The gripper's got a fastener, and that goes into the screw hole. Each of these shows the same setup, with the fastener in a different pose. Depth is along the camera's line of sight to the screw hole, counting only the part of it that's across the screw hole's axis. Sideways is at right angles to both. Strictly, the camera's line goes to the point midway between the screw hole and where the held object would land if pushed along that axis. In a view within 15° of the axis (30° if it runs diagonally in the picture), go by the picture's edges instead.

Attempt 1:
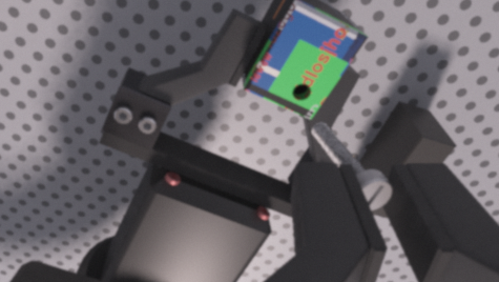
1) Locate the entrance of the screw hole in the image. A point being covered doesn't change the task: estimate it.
(301, 92)
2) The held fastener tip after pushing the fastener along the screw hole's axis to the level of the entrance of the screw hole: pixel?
(302, 88)

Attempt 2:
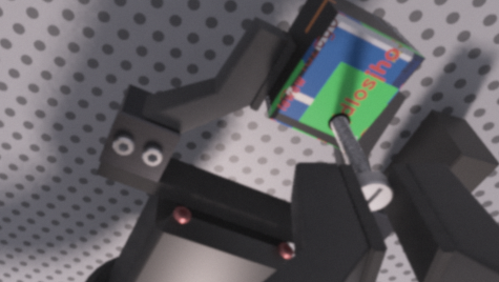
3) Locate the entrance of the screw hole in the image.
(339, 122)
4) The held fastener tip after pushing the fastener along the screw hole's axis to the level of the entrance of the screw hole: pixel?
(339, 122)

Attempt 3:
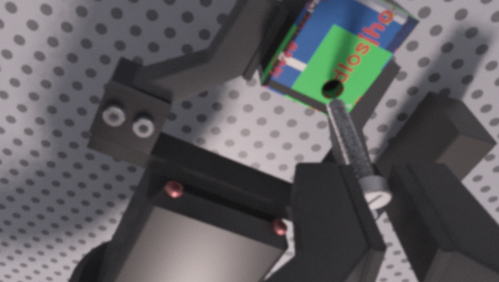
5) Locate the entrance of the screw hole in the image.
(332, 89)
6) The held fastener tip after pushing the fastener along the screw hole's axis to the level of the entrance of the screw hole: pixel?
(331, 95)

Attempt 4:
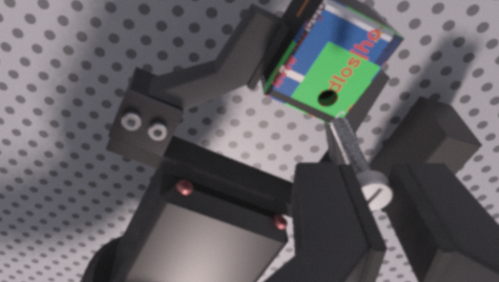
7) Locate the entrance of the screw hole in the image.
(327, 98)
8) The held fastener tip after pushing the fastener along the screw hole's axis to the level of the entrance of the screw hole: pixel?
(327, 98)

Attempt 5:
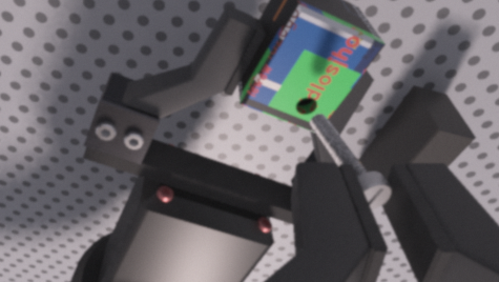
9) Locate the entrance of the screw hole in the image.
(306, 106)
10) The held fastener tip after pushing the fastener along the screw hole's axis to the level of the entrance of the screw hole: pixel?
(311, 102)

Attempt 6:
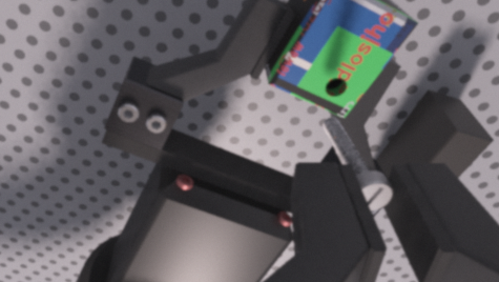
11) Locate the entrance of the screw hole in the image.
(336, 87)
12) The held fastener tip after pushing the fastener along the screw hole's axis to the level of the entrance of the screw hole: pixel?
(323, 105)

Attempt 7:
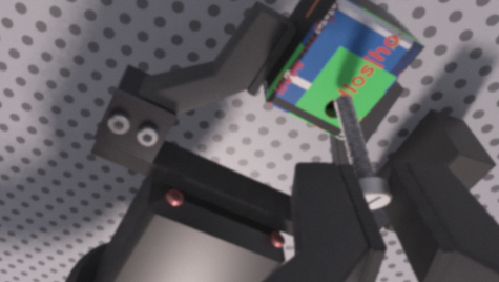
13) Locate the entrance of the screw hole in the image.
(335, 108)
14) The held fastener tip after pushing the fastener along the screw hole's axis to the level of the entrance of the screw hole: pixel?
(340, 93)

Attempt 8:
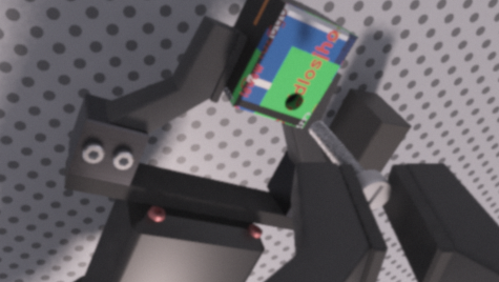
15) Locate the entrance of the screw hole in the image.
(294, 101)
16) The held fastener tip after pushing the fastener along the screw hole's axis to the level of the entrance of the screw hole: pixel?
(294, 101)
